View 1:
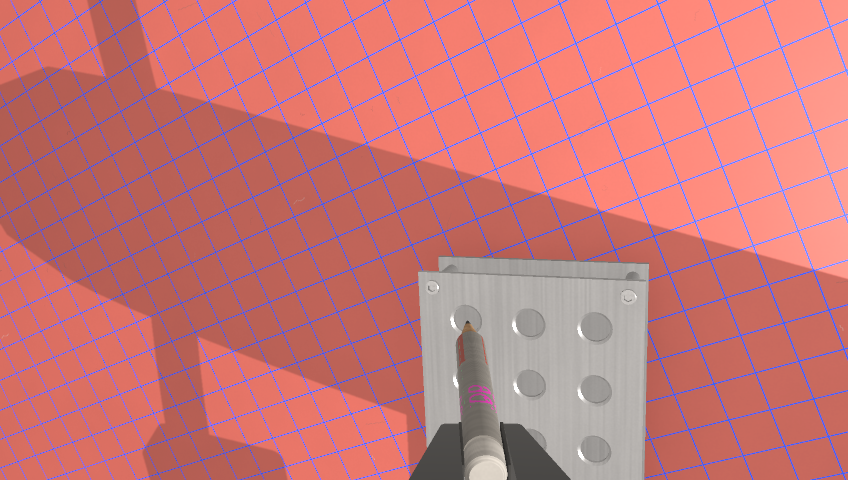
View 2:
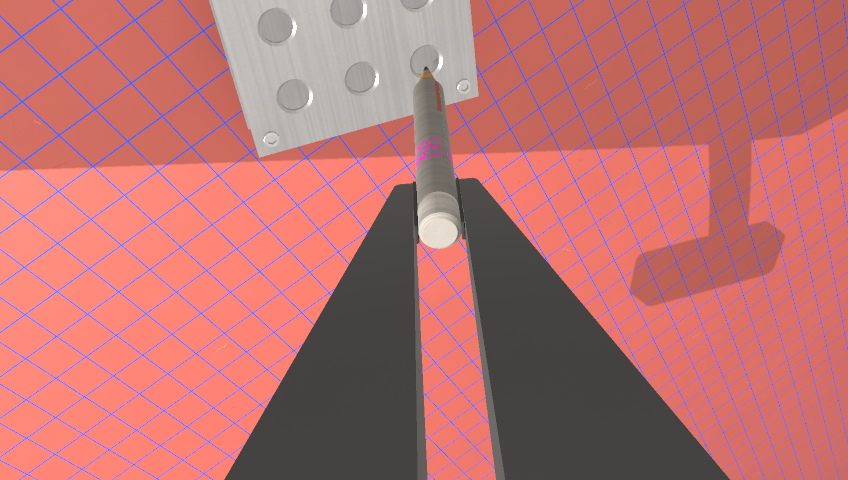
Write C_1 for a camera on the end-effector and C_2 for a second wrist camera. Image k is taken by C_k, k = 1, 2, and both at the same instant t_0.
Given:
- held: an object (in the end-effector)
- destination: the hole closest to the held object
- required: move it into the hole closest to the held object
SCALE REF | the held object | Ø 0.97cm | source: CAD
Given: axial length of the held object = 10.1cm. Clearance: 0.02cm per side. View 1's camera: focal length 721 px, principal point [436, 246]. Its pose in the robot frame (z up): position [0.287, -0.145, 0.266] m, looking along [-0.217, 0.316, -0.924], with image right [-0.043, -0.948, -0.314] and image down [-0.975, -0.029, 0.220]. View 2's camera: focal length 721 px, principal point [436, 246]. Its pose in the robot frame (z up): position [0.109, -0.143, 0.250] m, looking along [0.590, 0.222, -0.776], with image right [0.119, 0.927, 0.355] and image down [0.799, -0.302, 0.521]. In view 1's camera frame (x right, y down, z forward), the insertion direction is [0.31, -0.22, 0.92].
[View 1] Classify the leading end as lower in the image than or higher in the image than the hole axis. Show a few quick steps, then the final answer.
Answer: Leading end at [467, 321], hole at [466, 320]
Gap along the axis ≈ 3.2 mm
Pushed straight in, it lands at [469, 319]
Its miss has a component of 1.7 px up in the image
Scale that way ≈ 2.61 px/mm
Offset = 1.7 / 2.61 = 0.7 mm
Final answer: higher
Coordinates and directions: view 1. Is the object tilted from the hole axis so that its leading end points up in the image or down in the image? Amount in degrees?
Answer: up, 1°
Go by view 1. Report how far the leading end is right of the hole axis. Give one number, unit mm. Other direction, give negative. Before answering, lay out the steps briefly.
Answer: Leading end at [467, 321], hole at [466, 320]
Gap along the axis ≈ 3.2 mm
Pushed straight in, it lands at [469, 319]
Its miss has a component of 3.7 px right
Scale that way ≈ 2.66 px/mm
Offset = 3.7 / 2.66 = 1.4 mm
Final answer: 1.4
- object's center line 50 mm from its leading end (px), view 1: [474, 380]
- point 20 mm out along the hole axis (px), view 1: [449, 338]
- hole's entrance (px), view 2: [426, 62]
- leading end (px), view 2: [426, 67]
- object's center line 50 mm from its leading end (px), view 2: [431, 132]
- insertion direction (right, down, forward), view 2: [-0.36, -0.52, 0.78]
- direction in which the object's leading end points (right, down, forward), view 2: [-0.04, -0.57, 0.82]
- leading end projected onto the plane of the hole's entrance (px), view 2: [422, 64]
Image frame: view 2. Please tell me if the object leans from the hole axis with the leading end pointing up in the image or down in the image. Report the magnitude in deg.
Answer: up, 1°
